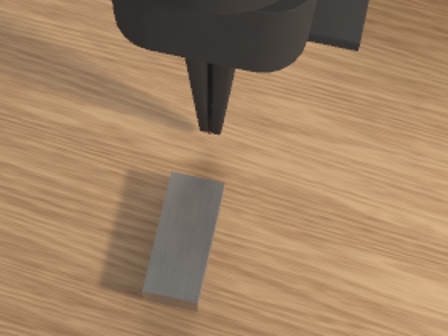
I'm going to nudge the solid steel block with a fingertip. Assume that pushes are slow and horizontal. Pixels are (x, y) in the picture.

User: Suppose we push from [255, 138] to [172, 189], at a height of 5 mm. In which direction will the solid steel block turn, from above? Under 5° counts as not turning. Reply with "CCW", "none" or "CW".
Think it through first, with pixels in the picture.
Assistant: In the picture, it goes mostly left.
The center of mass is at [184, 241].
The push's line passes above the center of mass.
Pushing left, above the center of mass, turns it counterclockwise.
Answer: CCW
